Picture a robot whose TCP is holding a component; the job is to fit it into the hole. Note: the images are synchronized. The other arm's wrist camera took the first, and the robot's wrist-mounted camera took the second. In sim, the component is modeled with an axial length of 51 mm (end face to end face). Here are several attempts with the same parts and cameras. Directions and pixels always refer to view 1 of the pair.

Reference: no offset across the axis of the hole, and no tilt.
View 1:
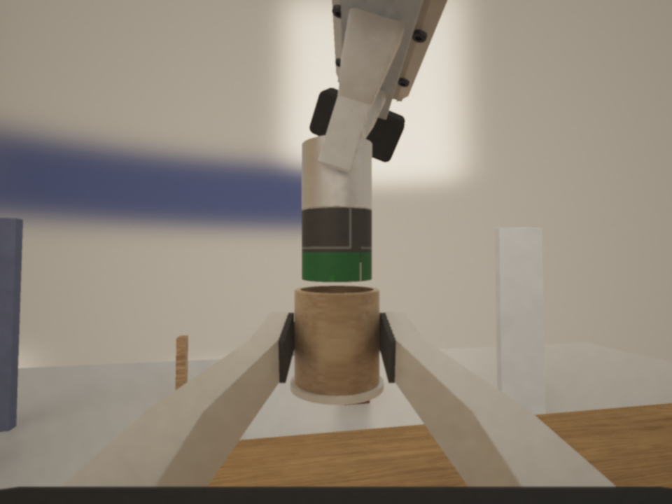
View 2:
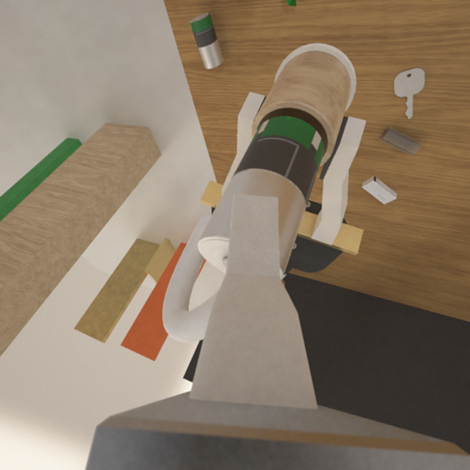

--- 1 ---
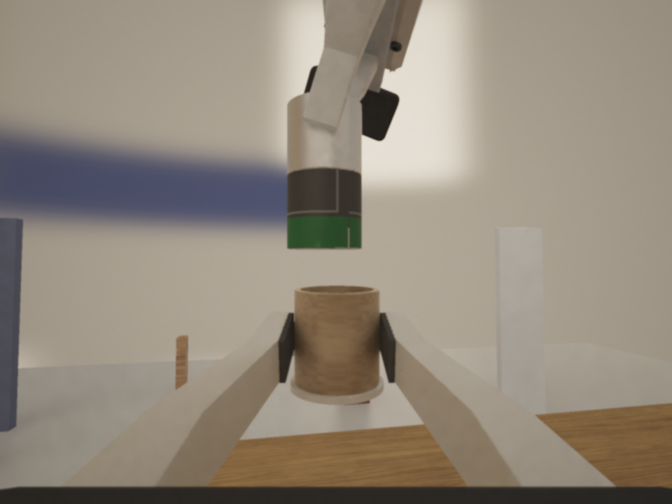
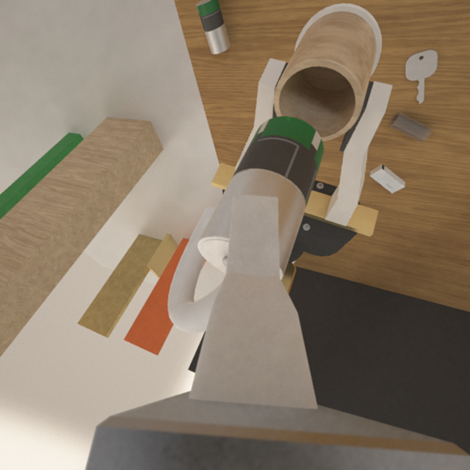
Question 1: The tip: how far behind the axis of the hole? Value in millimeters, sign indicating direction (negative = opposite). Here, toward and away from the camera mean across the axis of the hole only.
-8.3
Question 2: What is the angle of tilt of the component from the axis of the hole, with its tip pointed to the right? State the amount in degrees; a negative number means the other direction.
0
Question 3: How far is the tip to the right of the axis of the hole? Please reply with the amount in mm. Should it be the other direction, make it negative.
-4.5
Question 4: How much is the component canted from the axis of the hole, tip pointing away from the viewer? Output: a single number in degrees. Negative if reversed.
-1
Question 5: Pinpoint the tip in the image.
(324, 249)
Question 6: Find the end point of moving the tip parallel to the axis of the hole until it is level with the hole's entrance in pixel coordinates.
(324, 291)

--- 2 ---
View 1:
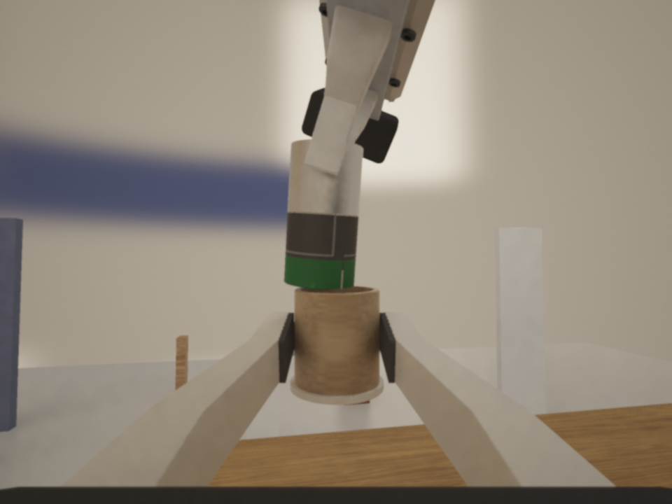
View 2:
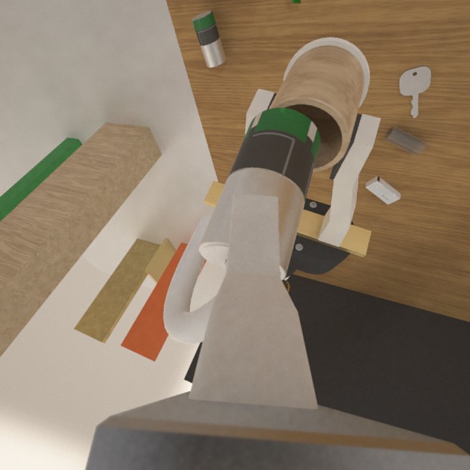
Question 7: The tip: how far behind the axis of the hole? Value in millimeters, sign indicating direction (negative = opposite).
0.2
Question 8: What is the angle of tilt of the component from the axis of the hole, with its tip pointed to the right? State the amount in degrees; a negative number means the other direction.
-3
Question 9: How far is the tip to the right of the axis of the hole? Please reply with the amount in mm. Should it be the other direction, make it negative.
-6.6
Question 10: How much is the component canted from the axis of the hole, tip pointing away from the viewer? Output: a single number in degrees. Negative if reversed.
5
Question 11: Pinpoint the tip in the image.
(319, 283)
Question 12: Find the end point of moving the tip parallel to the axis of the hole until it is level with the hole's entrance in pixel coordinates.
(319, 289)

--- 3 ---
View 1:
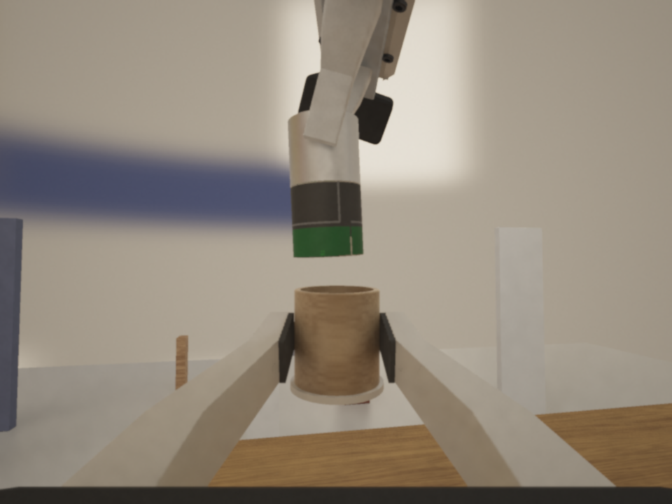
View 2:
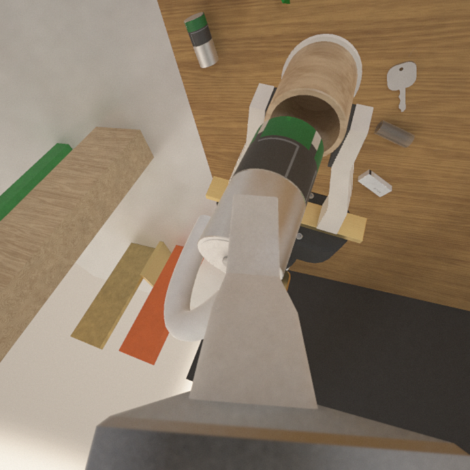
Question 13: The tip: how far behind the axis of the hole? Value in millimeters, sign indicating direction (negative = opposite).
0.0
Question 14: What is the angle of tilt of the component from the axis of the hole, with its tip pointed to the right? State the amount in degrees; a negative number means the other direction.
2
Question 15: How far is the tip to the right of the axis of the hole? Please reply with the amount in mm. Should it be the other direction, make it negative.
-3.1
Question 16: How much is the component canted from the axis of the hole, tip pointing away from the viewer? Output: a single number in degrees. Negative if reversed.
0
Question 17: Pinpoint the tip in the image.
(328, 256)
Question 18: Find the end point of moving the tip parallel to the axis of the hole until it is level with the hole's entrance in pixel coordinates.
(328, 289)

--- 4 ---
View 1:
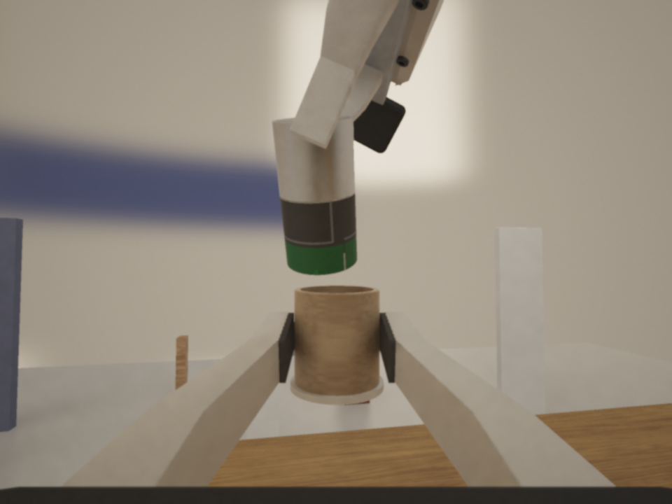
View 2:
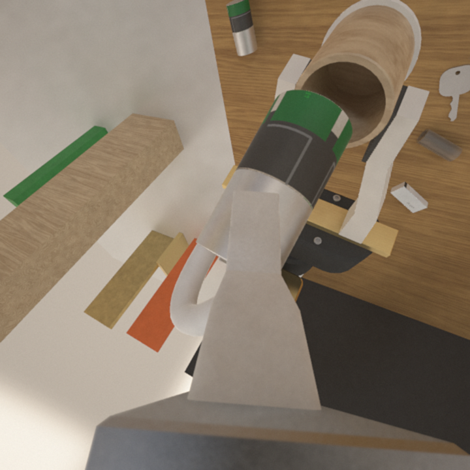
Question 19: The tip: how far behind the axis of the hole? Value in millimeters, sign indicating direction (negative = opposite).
0.2
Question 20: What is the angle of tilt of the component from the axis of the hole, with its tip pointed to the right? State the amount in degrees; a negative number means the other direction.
3
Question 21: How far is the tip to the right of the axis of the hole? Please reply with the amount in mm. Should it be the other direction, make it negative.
-5.4
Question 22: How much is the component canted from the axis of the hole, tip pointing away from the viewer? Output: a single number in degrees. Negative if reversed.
22
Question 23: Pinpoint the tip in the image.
(322, 260)
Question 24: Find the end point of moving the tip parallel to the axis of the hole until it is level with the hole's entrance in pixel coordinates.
(322, 289)

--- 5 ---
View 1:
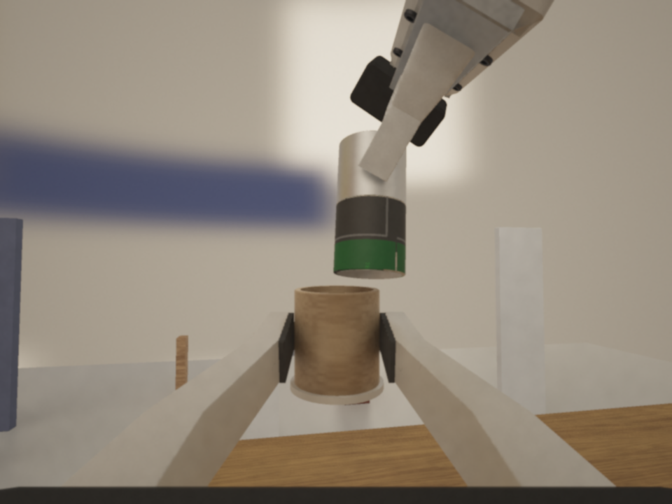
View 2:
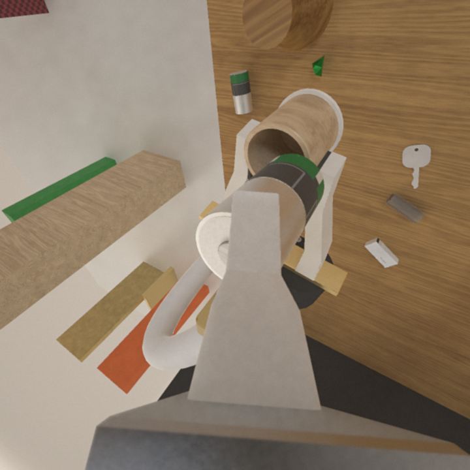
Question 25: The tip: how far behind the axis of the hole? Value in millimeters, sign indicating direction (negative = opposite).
-3.0
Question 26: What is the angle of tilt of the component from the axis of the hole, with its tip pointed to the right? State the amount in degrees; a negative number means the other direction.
-2
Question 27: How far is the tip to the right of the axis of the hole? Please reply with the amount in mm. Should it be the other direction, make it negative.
11.7
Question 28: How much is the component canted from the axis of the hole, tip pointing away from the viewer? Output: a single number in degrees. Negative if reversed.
-11
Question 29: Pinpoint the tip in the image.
(369, 275)
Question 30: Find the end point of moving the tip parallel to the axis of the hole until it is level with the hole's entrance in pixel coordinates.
(369, 290)
